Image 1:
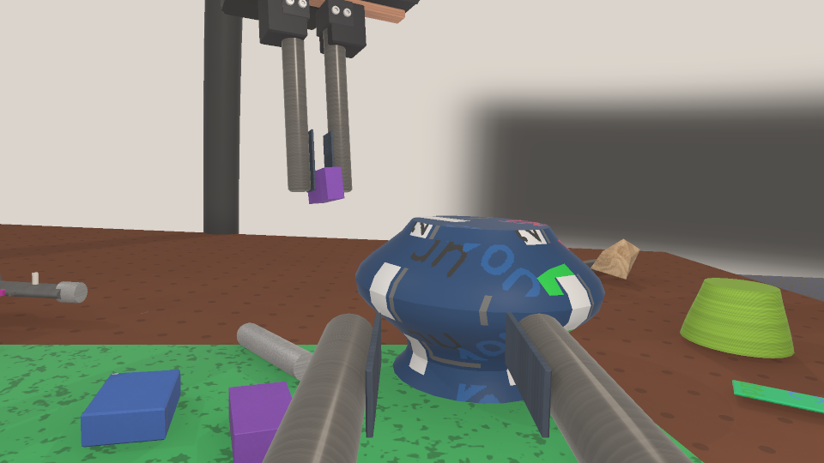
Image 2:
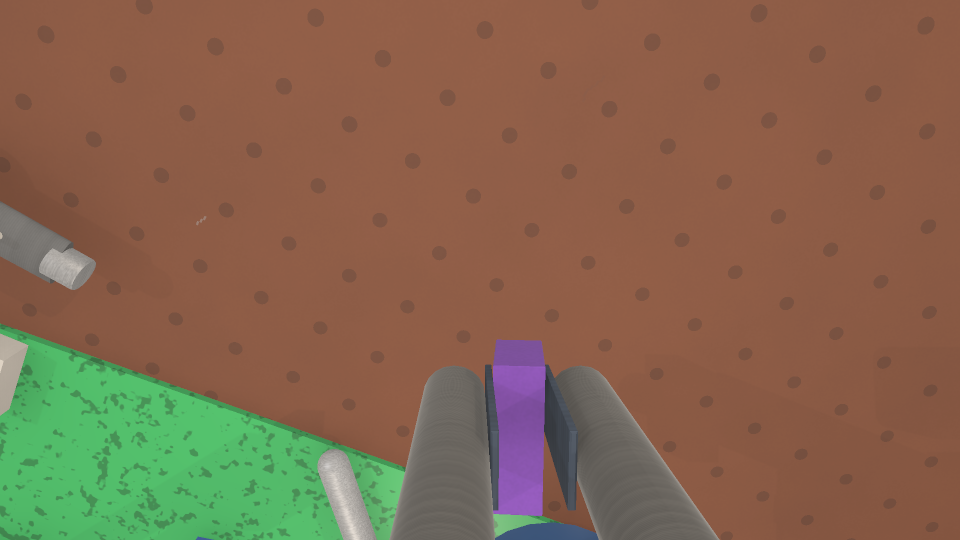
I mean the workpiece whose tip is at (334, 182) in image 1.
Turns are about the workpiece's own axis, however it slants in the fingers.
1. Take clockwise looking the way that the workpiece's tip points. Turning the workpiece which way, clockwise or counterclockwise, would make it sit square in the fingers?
counterclockwise

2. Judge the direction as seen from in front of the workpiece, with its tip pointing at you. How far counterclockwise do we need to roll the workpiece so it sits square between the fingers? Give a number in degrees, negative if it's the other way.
-4

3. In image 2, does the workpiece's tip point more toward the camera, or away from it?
away
